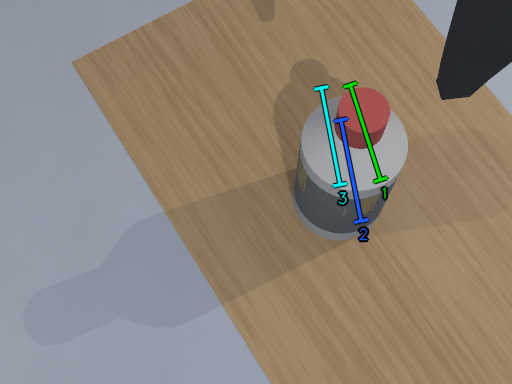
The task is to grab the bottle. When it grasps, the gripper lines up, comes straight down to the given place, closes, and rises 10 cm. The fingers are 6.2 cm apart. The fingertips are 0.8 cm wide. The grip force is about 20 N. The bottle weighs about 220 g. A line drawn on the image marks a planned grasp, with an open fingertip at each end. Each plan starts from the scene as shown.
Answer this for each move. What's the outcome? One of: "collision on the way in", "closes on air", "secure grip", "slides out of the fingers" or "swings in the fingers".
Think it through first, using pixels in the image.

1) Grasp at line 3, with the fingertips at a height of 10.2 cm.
Open fingertips: (321, 87) and (340, 184)
Way in: clear.
The fingers overlap it by 2.6 cm from their tips.
They meet a corner or a slope.
That's too steep for friction to hold.
Answer: slides out of the fingers

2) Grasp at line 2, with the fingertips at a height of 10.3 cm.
Open fingertips: (340, 120) and (361, 220)
Way in: a finger hits the bottle at (352, 96).
Answer: collision on the way in
